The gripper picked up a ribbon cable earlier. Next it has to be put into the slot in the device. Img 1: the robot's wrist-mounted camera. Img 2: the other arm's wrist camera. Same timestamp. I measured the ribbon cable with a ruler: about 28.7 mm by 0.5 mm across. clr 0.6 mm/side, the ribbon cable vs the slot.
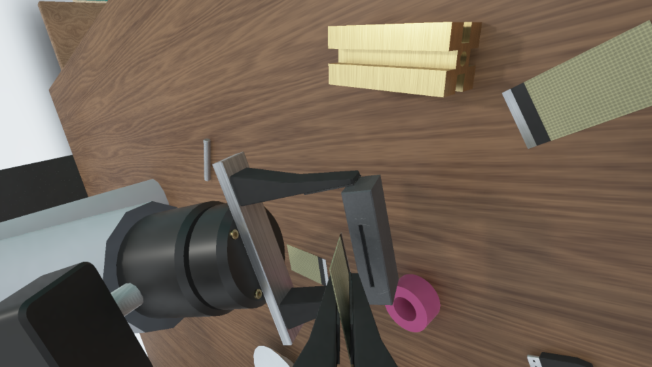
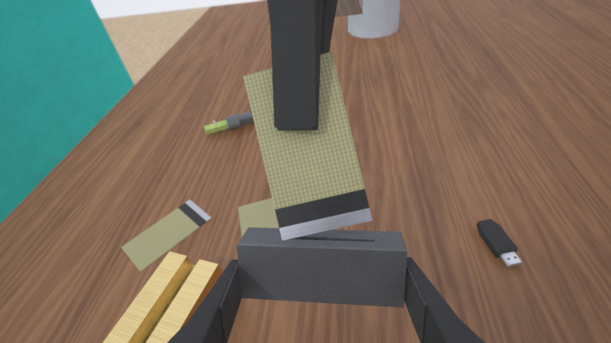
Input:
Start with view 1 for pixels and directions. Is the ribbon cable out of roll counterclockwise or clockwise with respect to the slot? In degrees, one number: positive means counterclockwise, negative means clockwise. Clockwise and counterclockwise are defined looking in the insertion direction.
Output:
4
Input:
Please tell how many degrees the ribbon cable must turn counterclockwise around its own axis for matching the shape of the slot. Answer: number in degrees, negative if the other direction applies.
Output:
-4
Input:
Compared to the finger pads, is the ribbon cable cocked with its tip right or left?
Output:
right
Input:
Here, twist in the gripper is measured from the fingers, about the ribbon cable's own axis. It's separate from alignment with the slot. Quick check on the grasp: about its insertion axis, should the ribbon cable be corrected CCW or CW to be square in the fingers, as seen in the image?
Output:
CW
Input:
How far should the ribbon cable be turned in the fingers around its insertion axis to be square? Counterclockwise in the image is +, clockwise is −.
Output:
-12°
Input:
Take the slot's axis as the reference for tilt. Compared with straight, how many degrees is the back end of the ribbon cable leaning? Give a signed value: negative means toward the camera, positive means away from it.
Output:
-20°
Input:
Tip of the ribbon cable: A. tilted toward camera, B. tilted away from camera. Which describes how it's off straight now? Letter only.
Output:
B
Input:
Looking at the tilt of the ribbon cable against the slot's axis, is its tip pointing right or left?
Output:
left
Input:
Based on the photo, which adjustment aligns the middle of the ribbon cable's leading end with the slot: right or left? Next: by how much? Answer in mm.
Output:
5.4 mm right
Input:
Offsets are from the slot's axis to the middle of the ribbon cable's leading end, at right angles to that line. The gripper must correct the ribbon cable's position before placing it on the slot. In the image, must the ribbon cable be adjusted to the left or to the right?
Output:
To the right
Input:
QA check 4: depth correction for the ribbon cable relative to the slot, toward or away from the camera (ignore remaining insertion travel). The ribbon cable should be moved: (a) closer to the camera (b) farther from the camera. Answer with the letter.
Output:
a
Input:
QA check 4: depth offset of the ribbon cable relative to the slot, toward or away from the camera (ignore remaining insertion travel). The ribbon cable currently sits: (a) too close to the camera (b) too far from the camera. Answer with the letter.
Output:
b
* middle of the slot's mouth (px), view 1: (366, 257)
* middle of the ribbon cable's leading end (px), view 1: (348, 264)
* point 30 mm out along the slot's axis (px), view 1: (348, 300)
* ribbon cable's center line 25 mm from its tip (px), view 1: (346, 285)
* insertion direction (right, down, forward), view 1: [0.32, -0.32, 0.89]
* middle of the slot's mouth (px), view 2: (328, 238)
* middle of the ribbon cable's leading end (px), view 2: (326, 230)
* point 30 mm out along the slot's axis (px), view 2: (327, 151)
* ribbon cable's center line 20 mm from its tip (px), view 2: (311, 167)
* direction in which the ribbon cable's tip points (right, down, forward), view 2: [0.23, 0.97, -0.02]
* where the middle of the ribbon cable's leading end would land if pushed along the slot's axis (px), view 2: (327, 248)
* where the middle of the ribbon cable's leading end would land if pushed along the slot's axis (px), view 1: (352, 257)
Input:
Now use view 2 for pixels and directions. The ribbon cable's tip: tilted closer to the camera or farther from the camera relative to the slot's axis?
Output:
closer
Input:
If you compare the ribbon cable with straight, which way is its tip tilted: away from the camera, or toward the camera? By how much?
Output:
Toward the camera, 17 degrees
